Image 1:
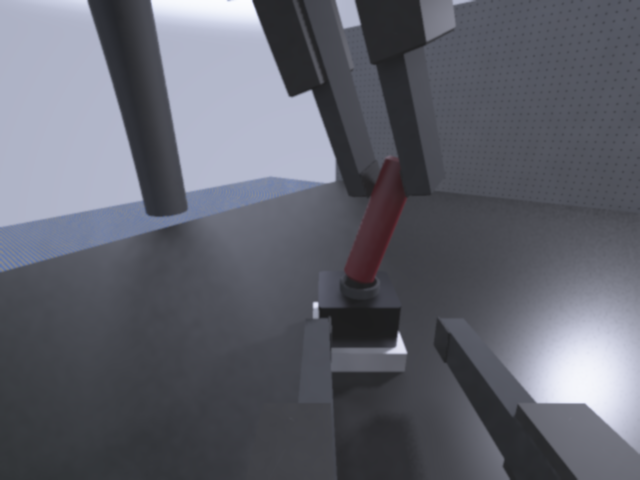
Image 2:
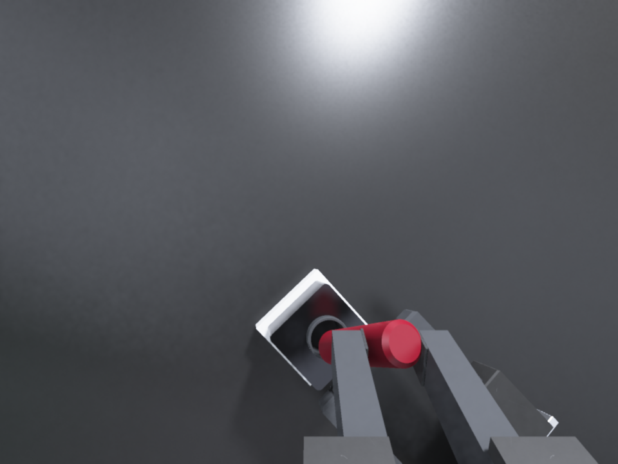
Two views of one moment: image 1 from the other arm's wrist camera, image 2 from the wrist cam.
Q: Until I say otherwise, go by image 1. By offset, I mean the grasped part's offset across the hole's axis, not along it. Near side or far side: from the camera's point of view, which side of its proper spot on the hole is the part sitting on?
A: Near side

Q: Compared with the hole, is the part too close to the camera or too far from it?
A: Too close

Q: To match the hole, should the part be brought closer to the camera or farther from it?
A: Farther

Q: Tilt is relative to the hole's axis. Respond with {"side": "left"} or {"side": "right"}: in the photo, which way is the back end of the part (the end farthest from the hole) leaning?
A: {"side": "right"}

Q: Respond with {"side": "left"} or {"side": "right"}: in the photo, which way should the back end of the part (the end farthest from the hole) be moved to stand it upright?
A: {"side": "left"}

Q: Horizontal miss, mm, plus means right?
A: -1.3 mm

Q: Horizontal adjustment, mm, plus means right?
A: 1.3 mm

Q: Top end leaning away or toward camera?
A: away
